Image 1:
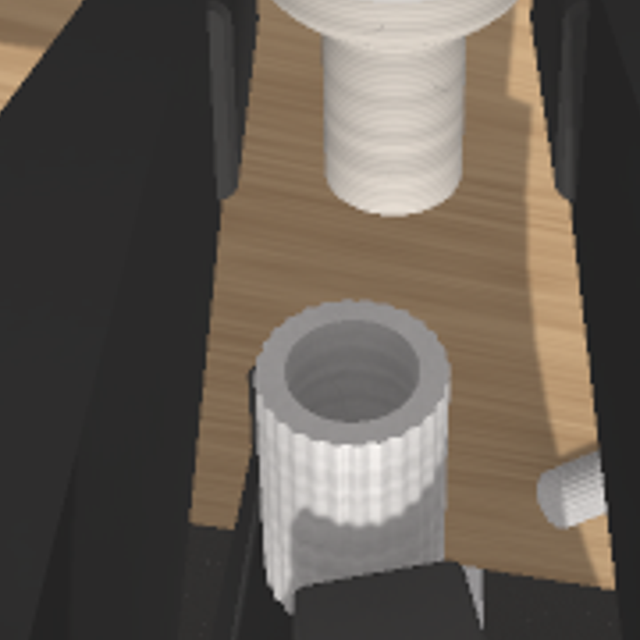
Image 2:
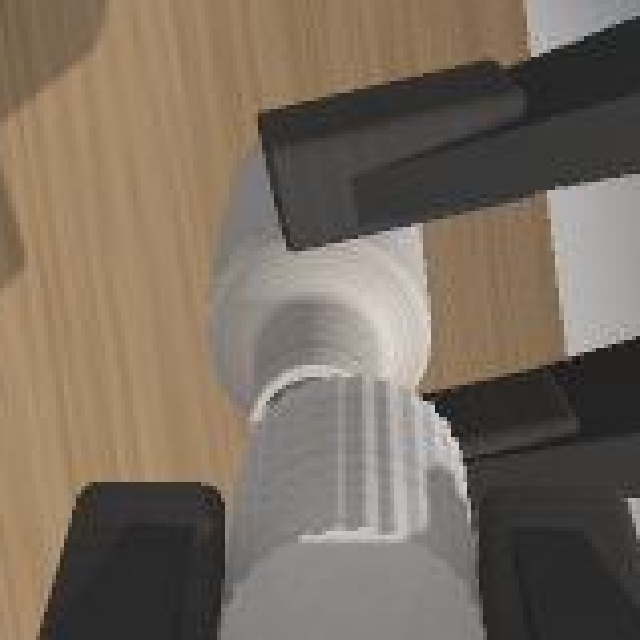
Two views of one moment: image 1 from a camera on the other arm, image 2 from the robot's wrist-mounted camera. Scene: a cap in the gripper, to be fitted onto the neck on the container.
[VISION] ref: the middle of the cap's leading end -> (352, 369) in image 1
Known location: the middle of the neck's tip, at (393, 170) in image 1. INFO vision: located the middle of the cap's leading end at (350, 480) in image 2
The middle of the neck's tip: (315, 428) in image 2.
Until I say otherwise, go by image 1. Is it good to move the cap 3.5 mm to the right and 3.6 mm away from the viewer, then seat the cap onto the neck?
Yes. It's already straight, so go ahead.
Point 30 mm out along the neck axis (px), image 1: (391, 420)
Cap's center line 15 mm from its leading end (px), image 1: (353, 485)
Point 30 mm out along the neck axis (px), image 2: (309, 596)
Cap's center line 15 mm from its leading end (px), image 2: (350, 572)
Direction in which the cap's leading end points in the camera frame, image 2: [0.02, -0.45, 0.89]
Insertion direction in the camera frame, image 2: [0.02, -0.45, 0.89]
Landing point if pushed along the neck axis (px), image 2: (349, 382)
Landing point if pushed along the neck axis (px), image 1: (350, 200)

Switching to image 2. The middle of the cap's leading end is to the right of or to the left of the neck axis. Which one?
Right

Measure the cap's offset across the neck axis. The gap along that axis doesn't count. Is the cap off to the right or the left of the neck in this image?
The right
